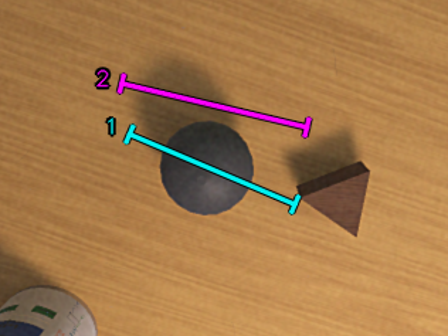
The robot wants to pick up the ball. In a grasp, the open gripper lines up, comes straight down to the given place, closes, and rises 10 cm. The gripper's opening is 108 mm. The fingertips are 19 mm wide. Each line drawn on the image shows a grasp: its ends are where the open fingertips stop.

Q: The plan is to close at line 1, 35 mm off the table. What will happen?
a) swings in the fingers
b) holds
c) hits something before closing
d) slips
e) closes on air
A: b
